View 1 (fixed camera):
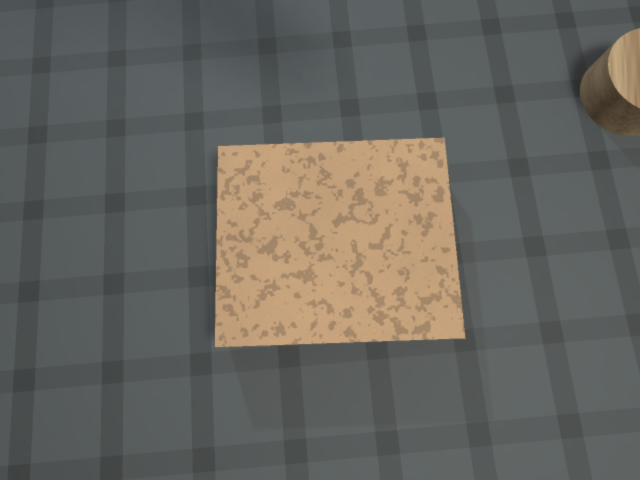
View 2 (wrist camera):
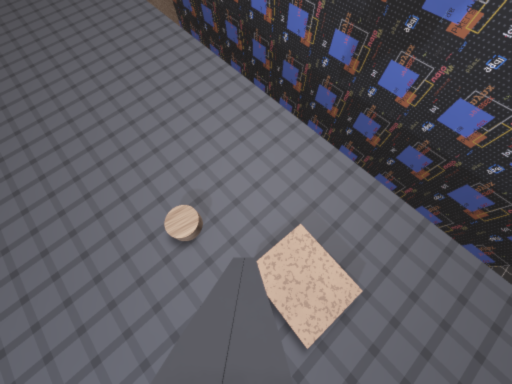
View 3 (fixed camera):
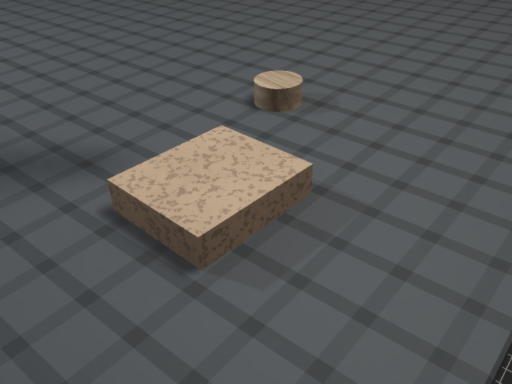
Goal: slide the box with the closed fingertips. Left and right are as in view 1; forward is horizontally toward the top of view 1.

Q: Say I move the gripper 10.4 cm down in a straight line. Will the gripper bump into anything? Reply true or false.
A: false
